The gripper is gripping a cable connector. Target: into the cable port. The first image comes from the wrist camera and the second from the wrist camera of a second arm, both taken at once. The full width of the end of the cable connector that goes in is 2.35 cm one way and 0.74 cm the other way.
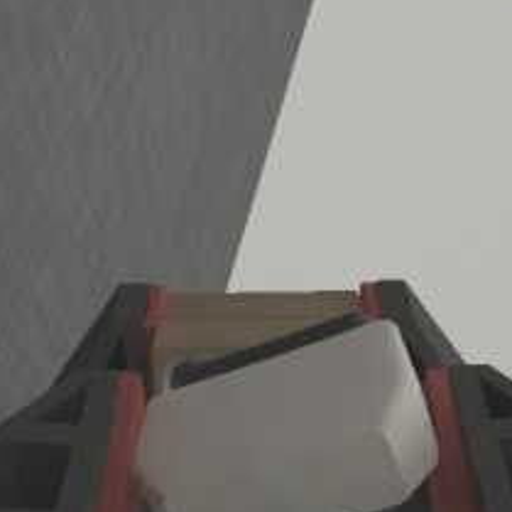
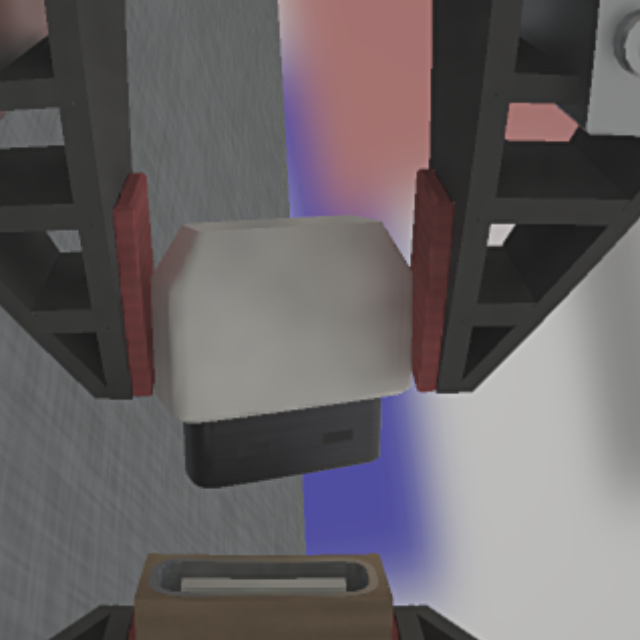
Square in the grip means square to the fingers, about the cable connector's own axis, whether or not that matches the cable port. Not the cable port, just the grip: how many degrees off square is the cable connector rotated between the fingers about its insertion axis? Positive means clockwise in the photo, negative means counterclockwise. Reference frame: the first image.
-20°
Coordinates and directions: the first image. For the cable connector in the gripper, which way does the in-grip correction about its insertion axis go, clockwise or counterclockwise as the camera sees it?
clockwise
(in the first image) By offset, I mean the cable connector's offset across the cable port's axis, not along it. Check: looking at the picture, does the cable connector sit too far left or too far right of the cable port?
Too far right
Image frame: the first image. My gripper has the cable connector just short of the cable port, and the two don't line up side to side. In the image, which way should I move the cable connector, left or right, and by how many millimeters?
Left, 2.6 mm
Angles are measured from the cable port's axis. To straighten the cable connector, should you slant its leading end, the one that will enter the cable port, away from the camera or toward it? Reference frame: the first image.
away
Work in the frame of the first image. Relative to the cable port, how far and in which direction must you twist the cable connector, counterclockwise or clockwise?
Twist it 20° clockwise.
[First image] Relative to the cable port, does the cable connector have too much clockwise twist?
No.
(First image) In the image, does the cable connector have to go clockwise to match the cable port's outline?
Yes.
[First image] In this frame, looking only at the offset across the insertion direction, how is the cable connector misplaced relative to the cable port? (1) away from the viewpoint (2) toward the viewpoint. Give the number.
2
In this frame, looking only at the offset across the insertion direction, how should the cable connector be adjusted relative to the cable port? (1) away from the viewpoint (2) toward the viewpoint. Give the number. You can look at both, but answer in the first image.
1
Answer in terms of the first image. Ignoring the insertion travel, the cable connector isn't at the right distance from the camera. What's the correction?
Move it farther from the camera.
